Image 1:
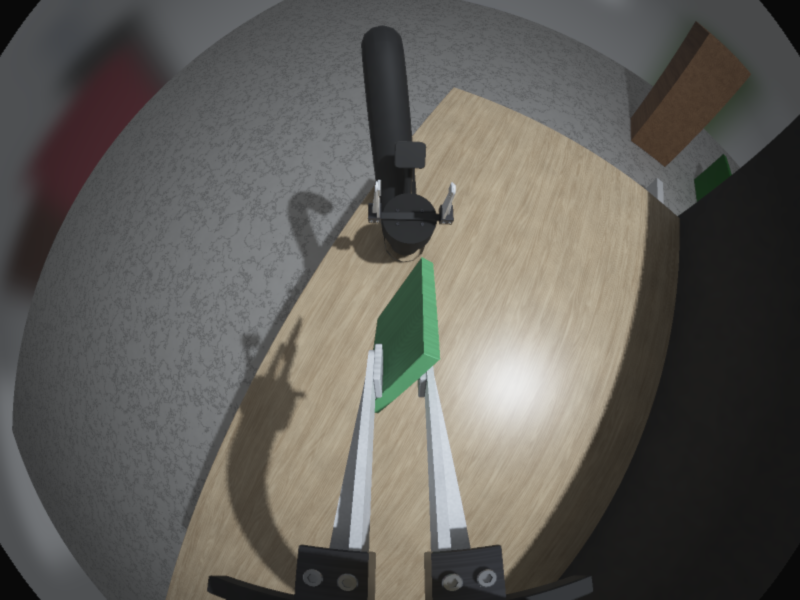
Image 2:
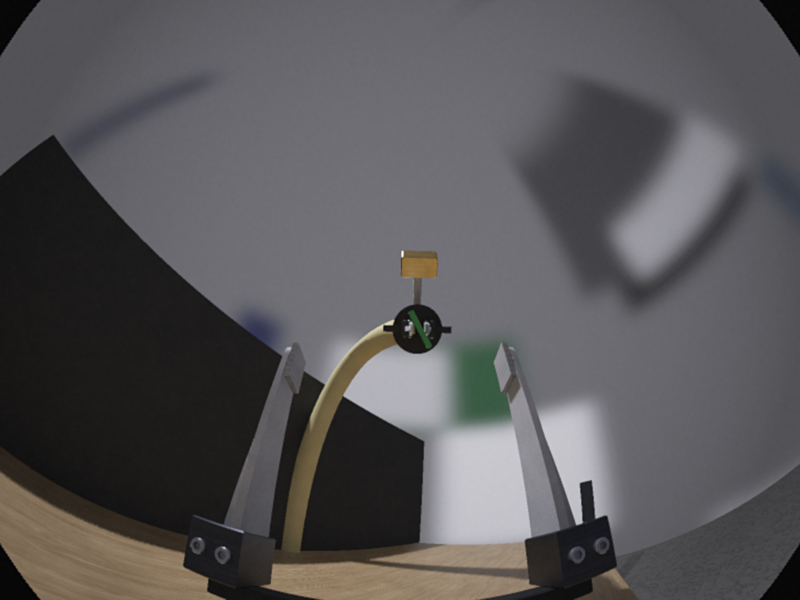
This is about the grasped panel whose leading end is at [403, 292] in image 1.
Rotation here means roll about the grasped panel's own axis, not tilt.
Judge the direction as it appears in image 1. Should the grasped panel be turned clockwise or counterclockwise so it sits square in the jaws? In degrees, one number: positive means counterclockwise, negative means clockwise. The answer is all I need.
29
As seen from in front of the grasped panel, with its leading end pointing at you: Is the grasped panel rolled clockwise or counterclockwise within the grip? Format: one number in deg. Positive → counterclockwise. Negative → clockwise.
29
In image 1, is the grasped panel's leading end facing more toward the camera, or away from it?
Away
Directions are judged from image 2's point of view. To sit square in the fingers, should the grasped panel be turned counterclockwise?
No
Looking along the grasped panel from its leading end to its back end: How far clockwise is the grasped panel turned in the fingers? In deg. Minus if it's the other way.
-29
